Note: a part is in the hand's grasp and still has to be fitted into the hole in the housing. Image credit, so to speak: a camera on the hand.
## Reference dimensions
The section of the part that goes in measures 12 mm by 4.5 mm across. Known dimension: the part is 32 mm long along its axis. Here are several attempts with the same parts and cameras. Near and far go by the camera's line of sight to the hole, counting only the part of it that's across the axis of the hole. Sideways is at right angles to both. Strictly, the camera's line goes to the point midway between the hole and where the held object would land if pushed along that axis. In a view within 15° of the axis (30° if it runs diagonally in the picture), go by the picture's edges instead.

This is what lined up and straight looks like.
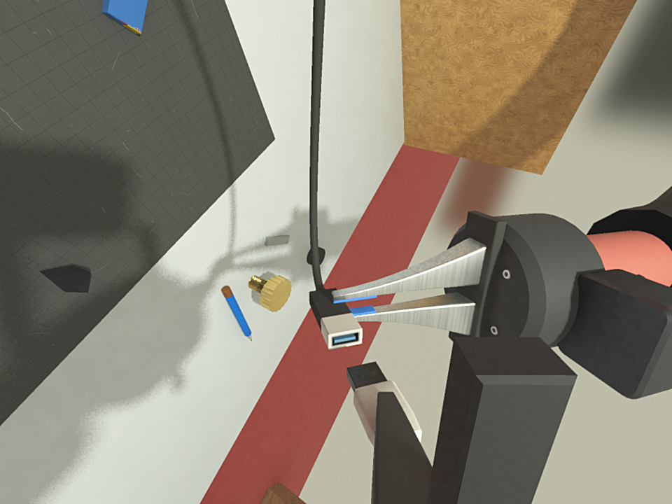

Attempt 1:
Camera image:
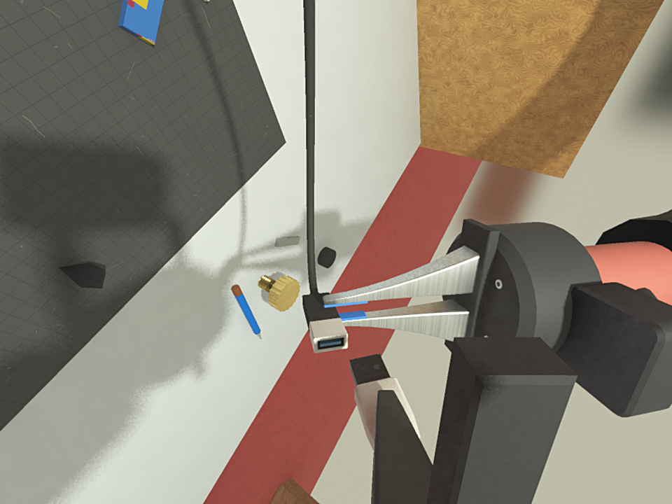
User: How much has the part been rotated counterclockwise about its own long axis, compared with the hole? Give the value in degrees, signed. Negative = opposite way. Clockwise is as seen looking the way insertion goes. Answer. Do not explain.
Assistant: 3.6
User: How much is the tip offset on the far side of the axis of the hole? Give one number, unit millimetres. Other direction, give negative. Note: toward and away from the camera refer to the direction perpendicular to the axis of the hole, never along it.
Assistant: -5
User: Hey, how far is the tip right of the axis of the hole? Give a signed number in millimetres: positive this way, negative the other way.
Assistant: 10
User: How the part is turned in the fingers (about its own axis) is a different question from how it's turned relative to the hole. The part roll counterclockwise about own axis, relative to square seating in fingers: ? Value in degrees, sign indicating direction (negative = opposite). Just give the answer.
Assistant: 3.7
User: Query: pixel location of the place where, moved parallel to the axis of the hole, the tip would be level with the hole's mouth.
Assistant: x=348, y=325
